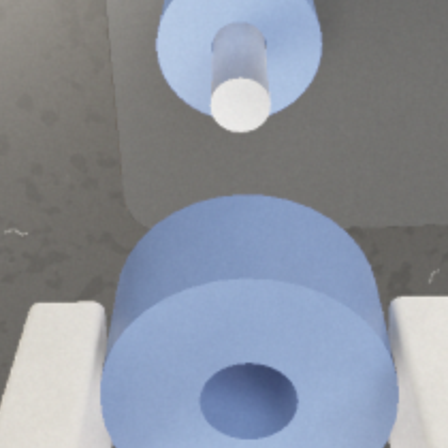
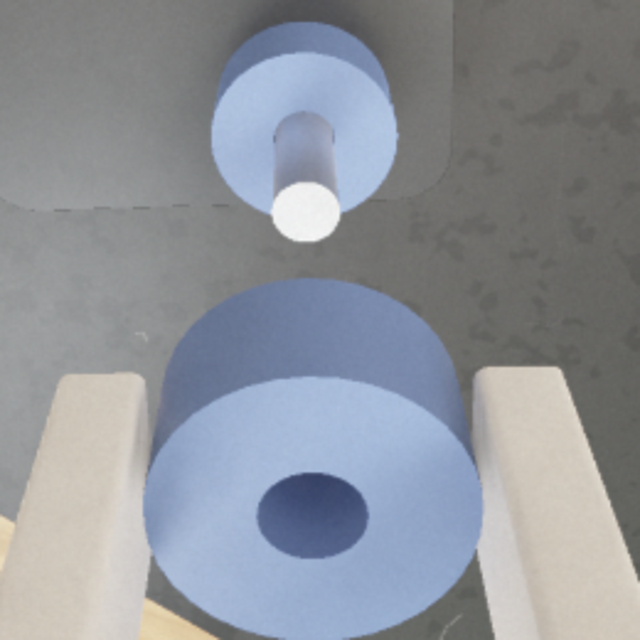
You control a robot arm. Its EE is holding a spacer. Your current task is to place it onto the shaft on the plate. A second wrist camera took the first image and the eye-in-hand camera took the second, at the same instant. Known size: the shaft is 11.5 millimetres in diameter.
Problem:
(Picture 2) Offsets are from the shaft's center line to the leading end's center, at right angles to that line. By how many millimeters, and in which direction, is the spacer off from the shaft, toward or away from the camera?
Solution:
4.1 mm toward the camera
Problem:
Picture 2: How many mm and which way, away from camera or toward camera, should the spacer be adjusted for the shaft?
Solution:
4.1 mm away from the camera.
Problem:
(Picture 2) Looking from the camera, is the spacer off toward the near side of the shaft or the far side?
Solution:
Near side
